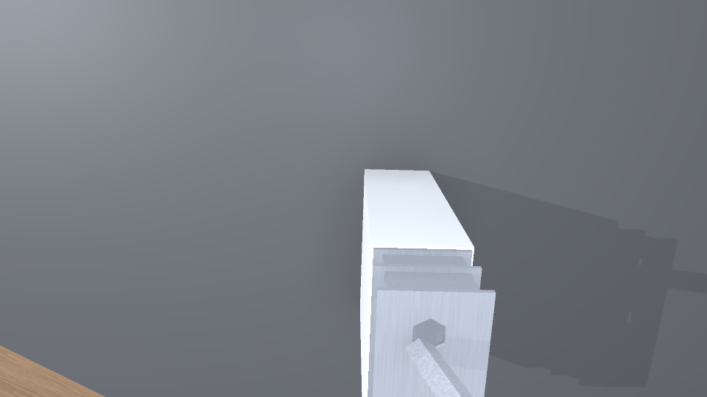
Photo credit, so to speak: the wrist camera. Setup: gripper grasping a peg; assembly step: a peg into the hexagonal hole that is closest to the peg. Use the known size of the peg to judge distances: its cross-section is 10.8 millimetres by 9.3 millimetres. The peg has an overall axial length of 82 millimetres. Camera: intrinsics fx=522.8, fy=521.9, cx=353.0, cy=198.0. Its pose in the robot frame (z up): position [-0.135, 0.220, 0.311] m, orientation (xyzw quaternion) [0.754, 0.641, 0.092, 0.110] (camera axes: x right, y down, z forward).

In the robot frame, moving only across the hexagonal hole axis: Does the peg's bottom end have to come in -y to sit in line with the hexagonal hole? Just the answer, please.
No
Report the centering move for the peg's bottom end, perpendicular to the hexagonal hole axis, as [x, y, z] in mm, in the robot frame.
[-2.8, 4.6, 0.0]
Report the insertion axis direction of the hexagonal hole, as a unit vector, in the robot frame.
[0.00, 0.00, -1.00]
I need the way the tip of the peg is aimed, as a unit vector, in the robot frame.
[0.09, -0.20, -0.98]
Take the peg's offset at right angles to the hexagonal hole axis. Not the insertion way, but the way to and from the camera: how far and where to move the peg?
2 mm closer to the camera
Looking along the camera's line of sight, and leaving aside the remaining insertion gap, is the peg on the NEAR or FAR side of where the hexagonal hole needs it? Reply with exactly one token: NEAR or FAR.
FAR
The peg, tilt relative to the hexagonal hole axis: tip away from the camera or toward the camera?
Away
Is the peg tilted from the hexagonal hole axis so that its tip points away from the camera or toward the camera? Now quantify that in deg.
4 degrees away
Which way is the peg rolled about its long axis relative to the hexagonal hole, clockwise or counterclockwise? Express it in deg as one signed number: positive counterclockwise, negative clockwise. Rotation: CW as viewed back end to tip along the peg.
2
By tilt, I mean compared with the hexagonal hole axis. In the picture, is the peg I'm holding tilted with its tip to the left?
Yes
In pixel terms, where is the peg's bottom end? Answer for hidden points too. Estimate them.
(418, 352)
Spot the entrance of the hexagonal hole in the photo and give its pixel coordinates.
(429, 335)
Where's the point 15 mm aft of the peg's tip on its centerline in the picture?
(433, 376)
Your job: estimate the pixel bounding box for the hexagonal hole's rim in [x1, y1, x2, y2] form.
[413, 320, 445, 350]
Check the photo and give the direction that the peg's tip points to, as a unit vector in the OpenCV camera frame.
[-0.18, -0.16, 0.97]
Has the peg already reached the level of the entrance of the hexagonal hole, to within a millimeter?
No
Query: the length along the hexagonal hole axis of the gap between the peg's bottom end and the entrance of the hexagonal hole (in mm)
5
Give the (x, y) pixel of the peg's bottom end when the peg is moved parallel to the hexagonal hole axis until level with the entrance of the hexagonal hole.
(416, 345)
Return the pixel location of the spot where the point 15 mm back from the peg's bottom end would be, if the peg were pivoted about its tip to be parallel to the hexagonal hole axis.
(424, 382)
